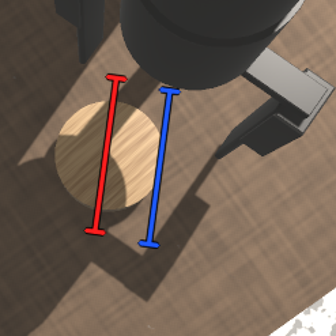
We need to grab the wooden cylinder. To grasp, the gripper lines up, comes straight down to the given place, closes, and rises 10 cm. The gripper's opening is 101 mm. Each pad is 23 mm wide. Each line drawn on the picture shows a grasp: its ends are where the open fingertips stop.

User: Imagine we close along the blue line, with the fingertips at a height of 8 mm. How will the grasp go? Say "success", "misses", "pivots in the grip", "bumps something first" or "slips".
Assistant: slips
